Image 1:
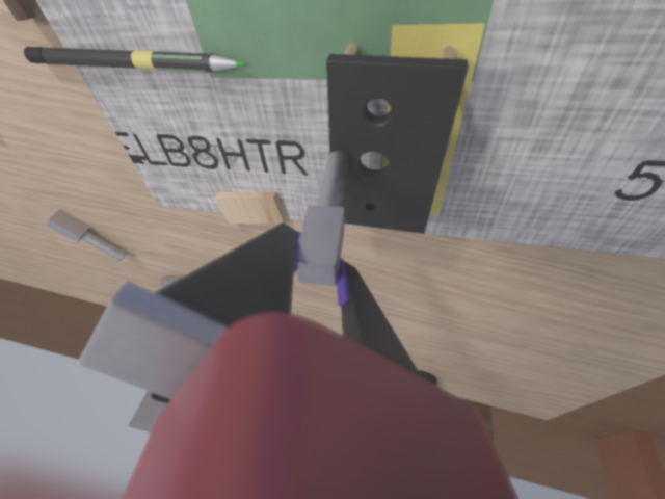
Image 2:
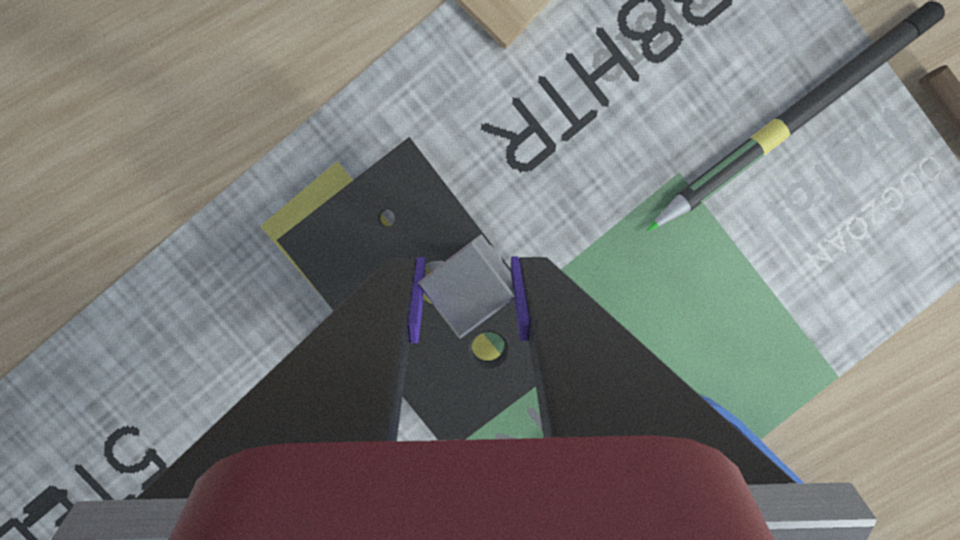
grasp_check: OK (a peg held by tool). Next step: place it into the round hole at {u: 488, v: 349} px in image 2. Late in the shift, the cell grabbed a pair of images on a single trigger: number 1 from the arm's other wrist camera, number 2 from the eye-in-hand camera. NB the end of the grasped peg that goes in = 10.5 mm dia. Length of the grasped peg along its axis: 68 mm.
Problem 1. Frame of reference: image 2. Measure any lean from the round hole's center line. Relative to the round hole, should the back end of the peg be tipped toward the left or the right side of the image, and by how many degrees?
Toward the right side, 5.2 degrees
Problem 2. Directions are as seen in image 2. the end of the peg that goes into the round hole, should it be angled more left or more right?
left
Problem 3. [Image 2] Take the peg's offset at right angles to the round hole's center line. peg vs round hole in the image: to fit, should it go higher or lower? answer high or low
low
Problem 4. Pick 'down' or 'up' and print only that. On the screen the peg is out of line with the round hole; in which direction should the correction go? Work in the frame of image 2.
down
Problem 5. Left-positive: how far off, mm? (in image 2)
1.1 mm
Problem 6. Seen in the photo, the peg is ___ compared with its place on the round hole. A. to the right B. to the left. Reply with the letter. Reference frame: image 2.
B
